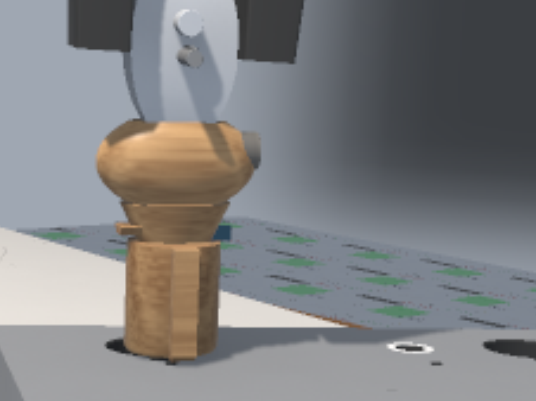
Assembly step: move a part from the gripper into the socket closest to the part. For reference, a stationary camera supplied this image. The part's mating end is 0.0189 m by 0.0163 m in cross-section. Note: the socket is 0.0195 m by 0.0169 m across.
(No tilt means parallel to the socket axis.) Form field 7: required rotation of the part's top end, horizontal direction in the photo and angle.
Right, 2°
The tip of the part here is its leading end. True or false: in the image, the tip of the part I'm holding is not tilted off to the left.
True
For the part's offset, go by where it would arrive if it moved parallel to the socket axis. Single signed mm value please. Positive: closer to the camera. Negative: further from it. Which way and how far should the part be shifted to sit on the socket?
-4.9
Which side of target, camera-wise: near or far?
Near.
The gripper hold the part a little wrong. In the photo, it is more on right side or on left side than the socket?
Right side
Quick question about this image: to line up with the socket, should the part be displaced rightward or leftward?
It should be displaced leftward.
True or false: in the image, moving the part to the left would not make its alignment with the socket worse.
True
